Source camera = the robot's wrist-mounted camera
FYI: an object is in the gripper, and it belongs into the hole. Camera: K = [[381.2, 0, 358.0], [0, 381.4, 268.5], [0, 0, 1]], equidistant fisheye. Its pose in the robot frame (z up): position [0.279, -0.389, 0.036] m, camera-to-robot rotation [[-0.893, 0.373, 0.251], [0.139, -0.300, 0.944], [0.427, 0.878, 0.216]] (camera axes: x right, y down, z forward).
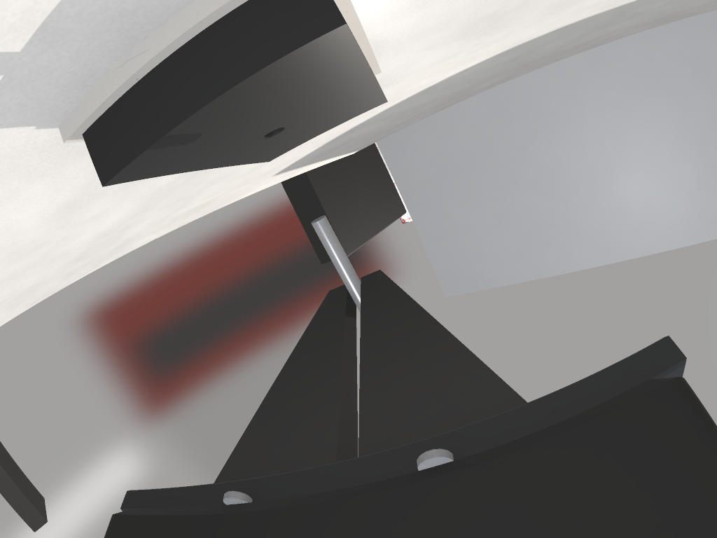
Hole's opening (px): [273, 133]
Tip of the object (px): [318, 219]
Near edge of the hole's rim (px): [272, 131]
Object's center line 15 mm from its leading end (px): [343, 265]
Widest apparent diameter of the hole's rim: 22 px
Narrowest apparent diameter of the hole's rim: 4 px
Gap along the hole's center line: 26.2 mm
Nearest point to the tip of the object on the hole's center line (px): [316, 220]
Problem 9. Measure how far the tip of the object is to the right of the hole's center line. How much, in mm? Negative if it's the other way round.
0.6
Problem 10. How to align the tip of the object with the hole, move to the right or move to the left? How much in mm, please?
0.6 mm left
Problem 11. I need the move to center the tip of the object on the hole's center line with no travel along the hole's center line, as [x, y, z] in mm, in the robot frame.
[-0.4, -3.2, 0.0]
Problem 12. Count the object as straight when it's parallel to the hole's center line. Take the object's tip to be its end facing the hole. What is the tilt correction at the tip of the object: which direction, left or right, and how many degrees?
Right, 2°
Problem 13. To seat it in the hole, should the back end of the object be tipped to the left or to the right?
left
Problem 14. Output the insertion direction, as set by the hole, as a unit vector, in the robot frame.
[0.00, 0.00, -1.00]
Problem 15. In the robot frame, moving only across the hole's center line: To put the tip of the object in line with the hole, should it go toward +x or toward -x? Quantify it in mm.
0.4 mm -x
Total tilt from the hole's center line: 7°
